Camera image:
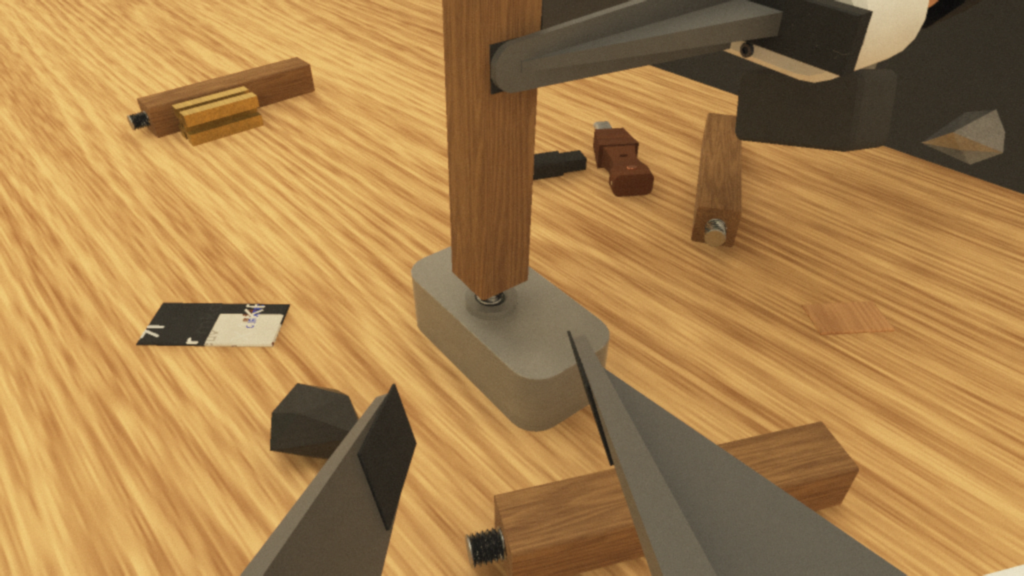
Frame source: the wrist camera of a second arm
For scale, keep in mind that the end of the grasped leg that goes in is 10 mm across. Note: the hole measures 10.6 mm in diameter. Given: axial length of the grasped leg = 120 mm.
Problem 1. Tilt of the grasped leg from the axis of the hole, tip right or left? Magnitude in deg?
1° left
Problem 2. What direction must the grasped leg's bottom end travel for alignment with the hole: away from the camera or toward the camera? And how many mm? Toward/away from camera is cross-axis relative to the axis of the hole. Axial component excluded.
3.3 mm away
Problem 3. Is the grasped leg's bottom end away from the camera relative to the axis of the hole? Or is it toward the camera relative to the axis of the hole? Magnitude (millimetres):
3.3 mm toward
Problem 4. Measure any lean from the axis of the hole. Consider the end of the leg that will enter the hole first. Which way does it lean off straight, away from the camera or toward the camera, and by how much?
Away from the camera, 2°
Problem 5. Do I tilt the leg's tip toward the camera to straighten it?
Yes.
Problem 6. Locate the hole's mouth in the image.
[491, 295]
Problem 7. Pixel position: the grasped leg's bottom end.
[489, 296]
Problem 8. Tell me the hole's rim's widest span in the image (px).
28
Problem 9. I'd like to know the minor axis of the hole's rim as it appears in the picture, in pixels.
18
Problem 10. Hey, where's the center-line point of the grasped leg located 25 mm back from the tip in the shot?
[490, 241]
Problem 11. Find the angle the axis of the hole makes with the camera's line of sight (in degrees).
51
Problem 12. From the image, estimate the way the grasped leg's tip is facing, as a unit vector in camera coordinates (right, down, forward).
[-0.02, 0.76, 0.65]
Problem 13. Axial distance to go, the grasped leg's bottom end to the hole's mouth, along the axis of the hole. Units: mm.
2.4 mm
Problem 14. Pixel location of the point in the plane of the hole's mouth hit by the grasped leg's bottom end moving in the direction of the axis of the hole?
[489, 301]
